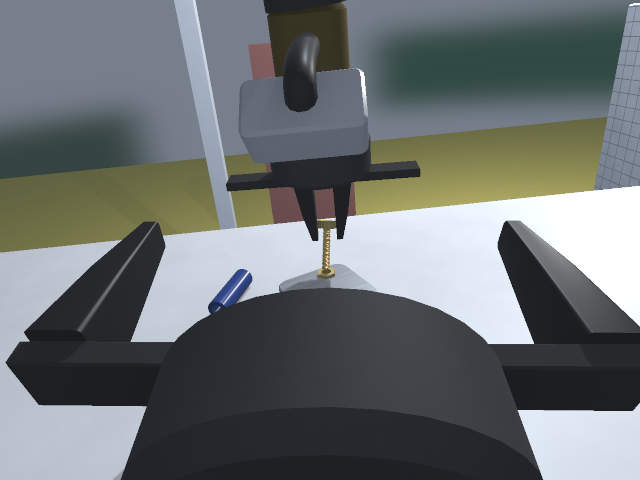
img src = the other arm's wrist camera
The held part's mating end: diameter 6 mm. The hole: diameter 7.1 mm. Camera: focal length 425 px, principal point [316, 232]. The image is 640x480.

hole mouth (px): [326, 271]
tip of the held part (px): [325, 268]
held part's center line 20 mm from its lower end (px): [326, 242]
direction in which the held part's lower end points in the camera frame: [-0.02, 1.00, 0.09]
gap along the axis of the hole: 3.4 mm
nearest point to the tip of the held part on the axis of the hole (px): [325, 267]
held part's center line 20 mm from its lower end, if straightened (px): [323, 244]
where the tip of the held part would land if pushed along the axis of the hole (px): [326, 272]

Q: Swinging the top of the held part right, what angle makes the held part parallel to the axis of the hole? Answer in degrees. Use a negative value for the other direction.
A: -7

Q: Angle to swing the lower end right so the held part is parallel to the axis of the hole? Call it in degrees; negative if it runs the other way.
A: 7

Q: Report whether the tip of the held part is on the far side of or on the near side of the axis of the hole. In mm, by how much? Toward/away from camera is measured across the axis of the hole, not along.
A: 2.3 mm to the near side

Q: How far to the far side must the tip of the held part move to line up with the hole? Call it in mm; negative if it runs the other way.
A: 2.3

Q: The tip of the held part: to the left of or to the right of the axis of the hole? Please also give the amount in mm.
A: 0.2 mm left

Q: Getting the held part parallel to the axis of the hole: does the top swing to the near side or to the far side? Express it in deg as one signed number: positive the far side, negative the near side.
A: -20

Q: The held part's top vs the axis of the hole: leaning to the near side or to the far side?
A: far side
